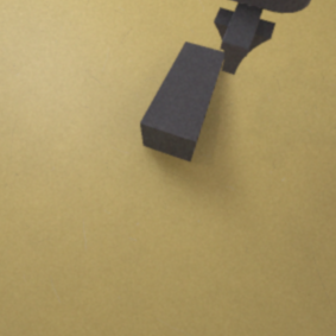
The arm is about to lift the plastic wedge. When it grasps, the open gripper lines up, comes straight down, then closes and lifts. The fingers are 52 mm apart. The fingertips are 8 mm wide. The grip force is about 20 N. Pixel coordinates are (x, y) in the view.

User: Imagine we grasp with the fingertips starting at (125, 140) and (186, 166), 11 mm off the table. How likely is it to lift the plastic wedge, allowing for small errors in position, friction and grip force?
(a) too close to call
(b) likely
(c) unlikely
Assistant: a
